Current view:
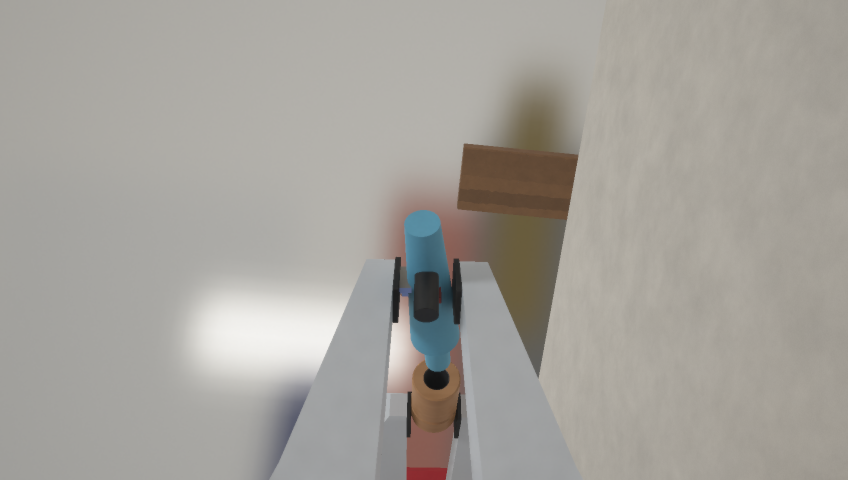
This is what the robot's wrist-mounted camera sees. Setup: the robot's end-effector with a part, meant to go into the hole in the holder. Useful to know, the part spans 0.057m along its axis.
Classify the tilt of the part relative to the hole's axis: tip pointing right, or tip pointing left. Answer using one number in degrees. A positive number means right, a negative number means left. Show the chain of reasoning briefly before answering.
Tip at (438, 360)
50 mm back along its center line: (424, 244)
If it were straight, that would be at (448, 244)
The difference has a component of 24.0 px left
At about 4.7 px/mm, that's 24.0 / 4.7 = 5.1 mm
Its tail end leans asin(5.1 / 50) = 6° that way, so its tip points right
So: 6
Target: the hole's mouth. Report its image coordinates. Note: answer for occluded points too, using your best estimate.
(436, 378)
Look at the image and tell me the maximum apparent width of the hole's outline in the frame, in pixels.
25 px
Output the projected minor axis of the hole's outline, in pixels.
22 px
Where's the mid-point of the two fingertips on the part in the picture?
(426, 273)
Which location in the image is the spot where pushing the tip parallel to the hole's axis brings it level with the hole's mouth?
(436, 378)
